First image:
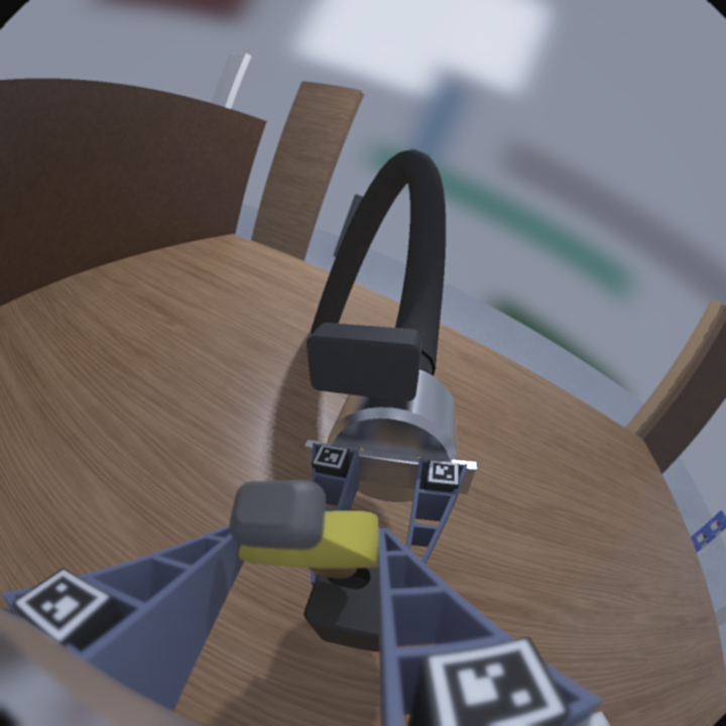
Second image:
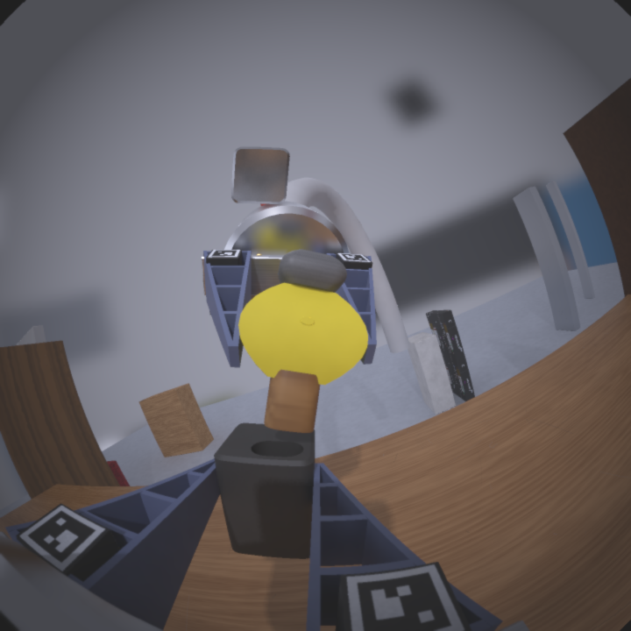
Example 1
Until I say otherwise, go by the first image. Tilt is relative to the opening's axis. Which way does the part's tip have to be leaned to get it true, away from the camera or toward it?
Toward
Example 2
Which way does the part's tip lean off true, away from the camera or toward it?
Away
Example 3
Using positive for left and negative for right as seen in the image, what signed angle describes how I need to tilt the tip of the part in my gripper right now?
12°
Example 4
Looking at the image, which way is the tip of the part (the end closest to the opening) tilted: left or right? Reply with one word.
right
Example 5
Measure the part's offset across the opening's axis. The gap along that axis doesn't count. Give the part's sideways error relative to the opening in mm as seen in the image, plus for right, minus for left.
-4.0 mm
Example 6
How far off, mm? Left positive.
4.0 mm
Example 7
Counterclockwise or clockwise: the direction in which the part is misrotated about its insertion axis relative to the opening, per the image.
counterclockwise
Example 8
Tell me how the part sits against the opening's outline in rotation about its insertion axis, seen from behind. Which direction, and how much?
Counterclockwise, 11 degrees
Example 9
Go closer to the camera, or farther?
Closer.
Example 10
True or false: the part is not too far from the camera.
False
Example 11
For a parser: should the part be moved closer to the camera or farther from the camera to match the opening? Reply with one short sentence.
It should be moved closer to the camera.
